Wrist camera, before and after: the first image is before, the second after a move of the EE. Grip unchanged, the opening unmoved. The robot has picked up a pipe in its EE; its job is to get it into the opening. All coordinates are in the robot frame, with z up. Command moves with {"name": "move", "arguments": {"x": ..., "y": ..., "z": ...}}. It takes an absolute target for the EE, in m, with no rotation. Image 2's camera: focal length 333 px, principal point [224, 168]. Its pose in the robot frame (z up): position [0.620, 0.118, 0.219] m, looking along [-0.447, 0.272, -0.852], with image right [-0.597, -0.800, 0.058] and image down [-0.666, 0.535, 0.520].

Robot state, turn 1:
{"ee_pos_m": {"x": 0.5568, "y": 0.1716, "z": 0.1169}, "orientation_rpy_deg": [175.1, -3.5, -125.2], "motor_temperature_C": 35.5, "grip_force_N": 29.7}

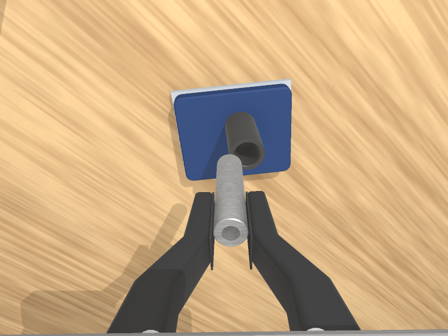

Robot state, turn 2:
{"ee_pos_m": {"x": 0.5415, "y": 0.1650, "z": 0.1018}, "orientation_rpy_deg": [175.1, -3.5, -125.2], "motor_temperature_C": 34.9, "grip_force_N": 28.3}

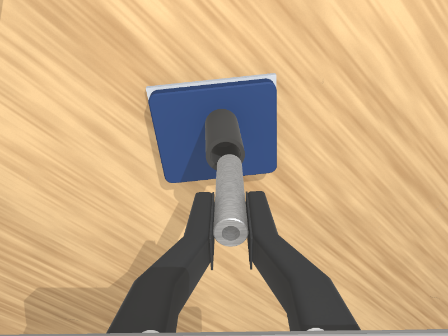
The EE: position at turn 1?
{"x": 0.5568, "y": 0.1716, "z": 0.1169}

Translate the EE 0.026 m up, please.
{"name": "move", "arguments": {"x": 0.5415, "y": 0.1650, "z": 0.1278}}

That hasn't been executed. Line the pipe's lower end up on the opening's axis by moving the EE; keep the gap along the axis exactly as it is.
{"name": "move", "arguments": {"x": 0.5449, "y": 0.1647, "z": 0.1018}}

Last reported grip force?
28.3 N
